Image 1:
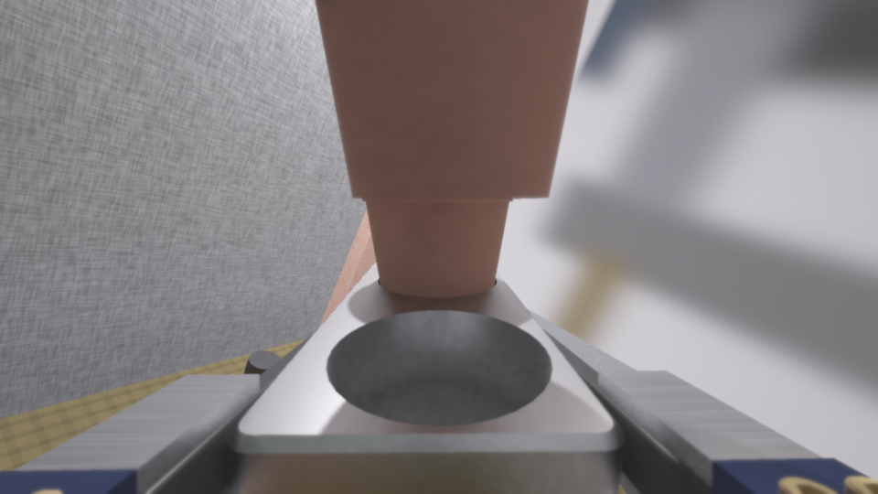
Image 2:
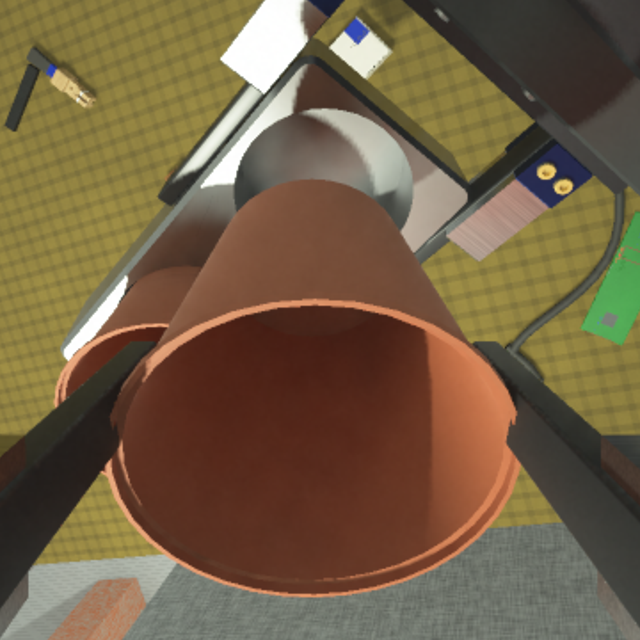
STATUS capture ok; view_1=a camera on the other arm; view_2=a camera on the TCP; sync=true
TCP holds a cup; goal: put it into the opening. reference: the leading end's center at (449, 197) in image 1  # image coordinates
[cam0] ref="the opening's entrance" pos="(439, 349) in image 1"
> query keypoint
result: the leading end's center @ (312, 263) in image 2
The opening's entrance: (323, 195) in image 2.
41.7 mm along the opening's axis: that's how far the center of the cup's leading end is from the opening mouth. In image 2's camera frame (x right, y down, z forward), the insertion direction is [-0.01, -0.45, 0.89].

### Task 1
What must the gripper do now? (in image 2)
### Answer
Shift the cup 4 mm to the right. Then guide it straight in.
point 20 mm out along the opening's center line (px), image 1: (439, 279)
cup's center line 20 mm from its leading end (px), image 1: (449, 117)
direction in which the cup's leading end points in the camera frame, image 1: [0.00, 0.99, 0.17]
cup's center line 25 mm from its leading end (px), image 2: (312, 319)
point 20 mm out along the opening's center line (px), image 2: (324, 223)
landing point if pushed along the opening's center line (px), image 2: (312, 197)
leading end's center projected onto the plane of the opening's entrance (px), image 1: (448, 344)
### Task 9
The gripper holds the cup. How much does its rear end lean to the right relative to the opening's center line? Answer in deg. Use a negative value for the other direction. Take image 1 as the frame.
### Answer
-0.3
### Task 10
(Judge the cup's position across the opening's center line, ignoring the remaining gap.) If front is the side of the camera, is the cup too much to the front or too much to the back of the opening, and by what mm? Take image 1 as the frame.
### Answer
Too much to the back, 3 mm.
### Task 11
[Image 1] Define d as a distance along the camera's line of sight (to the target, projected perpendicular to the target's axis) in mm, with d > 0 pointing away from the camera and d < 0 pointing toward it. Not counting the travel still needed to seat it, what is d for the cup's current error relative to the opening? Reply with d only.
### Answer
3
